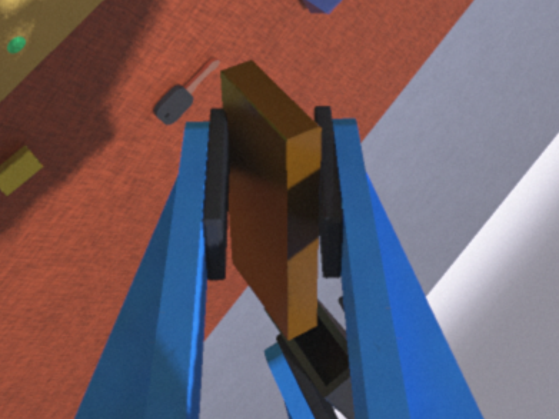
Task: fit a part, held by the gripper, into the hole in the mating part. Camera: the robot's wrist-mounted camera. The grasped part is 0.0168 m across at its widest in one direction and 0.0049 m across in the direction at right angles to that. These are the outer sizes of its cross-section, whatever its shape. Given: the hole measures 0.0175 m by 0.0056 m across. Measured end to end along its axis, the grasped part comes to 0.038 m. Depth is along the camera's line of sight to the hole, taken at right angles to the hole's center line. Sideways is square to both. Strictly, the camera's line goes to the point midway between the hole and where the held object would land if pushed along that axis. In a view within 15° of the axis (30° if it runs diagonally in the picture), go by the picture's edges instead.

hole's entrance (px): x=310, y=334
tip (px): x=272, y=293
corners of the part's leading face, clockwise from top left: x=232, y=263, x=258, y=251, x=316, y=326, x=288, y=341
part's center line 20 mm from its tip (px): x=270, y=199
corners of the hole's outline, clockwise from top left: x=272, y=307, x=296, y=286, x=353, y=363, x=326, y=386
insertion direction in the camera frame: [0.40, 0.61, 0.68]
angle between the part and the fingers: 90°
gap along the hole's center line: 15.9 mm
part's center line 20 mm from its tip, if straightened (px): x=215, y=233
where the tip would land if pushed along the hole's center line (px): x=310, y=333

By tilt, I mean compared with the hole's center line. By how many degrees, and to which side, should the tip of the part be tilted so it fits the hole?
26° to the right

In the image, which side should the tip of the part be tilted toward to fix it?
Right

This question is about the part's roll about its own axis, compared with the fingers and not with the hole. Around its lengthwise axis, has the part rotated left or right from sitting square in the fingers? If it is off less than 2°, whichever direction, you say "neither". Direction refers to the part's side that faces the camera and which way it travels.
right

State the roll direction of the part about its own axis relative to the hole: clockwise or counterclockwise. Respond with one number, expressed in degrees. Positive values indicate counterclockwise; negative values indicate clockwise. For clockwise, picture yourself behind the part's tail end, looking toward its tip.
2
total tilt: 26°
